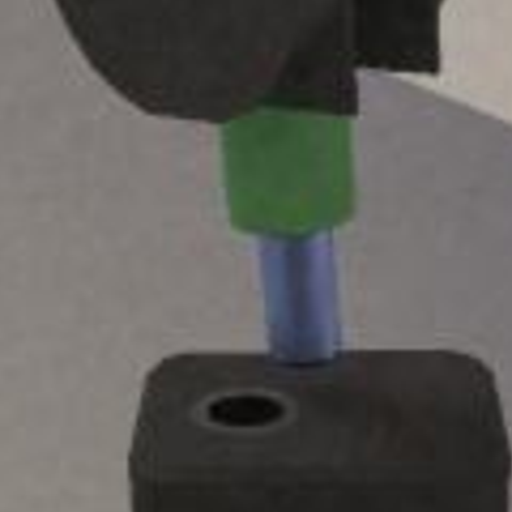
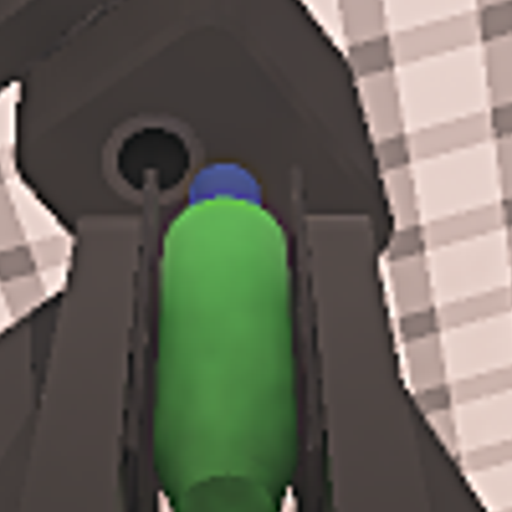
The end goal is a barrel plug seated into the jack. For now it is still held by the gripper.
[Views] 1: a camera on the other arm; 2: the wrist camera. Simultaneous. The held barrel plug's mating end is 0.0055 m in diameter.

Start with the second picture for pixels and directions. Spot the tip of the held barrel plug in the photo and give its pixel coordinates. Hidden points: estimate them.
(224, 191)

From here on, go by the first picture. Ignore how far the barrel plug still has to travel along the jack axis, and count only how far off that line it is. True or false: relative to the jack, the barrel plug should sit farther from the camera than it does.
False

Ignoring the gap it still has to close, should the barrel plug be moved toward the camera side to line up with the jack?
Yes

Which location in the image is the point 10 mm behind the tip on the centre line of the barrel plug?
(294, 227)

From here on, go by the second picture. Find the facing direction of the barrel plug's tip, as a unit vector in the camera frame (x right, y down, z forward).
[0.00, -0.45, 0.89]

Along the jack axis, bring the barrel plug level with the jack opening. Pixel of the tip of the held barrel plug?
(222, 175)

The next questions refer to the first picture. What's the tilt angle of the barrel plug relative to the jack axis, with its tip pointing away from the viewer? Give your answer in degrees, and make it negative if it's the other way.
+1

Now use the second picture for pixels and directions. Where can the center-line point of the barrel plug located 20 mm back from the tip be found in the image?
(225, 311)

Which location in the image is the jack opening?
(153, 160)

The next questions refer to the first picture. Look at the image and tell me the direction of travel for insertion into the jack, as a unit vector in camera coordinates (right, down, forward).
[0.01, 0.86, 0.51]

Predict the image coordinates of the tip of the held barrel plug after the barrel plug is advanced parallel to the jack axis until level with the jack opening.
(306, 391)

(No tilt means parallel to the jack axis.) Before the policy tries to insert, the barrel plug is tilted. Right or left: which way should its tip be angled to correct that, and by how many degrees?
Left, 5 degrees

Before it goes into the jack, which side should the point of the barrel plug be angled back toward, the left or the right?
It should be angled back toward the left.

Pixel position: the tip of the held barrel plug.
(306, 357)

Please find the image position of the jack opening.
(245, 411)

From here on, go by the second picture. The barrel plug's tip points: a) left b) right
b

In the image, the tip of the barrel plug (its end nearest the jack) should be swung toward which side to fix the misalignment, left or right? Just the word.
left
